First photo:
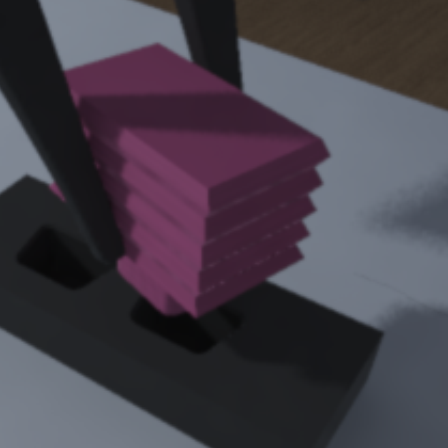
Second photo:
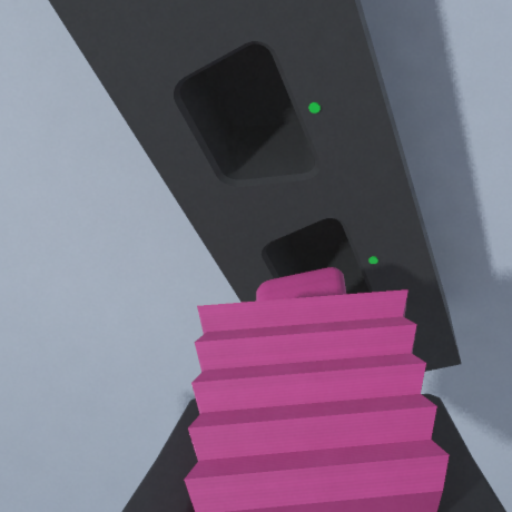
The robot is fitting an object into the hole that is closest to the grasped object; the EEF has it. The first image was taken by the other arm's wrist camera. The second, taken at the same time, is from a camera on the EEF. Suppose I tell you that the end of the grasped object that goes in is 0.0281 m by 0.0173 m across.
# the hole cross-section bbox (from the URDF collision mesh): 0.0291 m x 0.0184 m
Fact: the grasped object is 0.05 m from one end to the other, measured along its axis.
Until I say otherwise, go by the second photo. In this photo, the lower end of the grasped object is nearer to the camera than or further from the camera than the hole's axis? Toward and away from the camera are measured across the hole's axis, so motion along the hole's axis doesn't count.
nearer
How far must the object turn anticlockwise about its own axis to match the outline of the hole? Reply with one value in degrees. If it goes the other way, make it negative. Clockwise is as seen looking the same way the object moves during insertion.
17.0
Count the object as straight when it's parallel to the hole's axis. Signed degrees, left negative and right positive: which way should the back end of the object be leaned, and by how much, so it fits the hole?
-3.1°
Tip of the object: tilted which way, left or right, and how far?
3.1° to the left
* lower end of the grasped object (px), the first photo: (166, 280)
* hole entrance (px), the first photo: (183, 315)
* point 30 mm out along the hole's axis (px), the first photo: (186, 231)
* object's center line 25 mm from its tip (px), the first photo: (172, 202)
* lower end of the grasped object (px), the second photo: (301, 312)
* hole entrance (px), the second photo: (318, 272)
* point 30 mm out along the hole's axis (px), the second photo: (322, 388)
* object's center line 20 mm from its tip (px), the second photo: (308, 397)
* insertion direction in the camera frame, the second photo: [-0.04, -0.67, 0.74]
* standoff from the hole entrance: 13 mm
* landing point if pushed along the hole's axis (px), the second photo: (300, 265)
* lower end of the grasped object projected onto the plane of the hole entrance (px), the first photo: (166, 316)
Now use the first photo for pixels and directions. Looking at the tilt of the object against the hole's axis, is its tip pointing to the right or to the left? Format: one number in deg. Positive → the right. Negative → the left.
-2.7
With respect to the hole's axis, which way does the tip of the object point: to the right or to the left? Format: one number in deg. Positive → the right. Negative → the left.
-2.7
